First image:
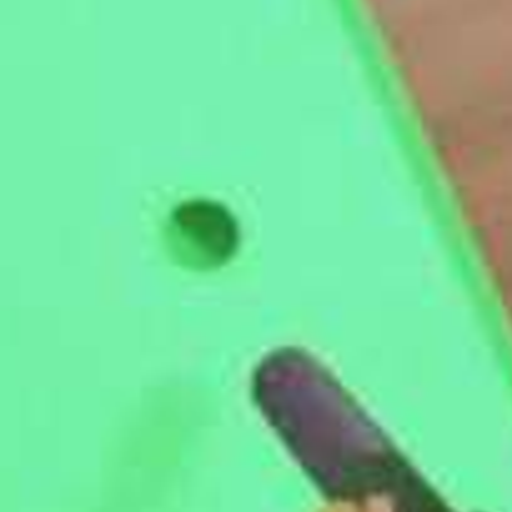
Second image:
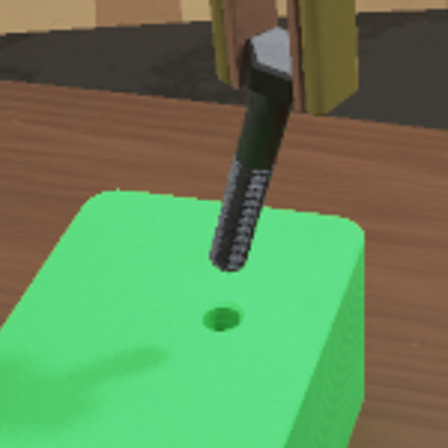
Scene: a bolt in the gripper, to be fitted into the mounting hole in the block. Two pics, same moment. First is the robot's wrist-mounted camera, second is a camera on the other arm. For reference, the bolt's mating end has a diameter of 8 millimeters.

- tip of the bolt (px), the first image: (286, 381)
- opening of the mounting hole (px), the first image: (200, 237)
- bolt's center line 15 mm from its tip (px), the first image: (330, 435)
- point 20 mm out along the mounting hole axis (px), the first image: (179, 291)
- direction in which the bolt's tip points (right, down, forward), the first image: [-0.41, -0.21, 0.89]
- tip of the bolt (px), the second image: (227, 258)
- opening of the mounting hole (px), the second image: (221, 316)
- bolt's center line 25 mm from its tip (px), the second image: (251, 172)
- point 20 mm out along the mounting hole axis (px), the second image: (215, 241)
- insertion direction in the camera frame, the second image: [0.04, 0.82, 0.57]
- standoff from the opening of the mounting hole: 25 mm
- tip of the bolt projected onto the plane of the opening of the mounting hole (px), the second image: (234, 353)
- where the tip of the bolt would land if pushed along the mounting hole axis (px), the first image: (298, 304)
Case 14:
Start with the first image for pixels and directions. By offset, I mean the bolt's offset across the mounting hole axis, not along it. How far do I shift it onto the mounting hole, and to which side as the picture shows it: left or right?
12 mm to the left
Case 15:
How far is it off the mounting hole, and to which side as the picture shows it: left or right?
12 mm to the right
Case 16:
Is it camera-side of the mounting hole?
No.
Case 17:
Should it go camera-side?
Yes.
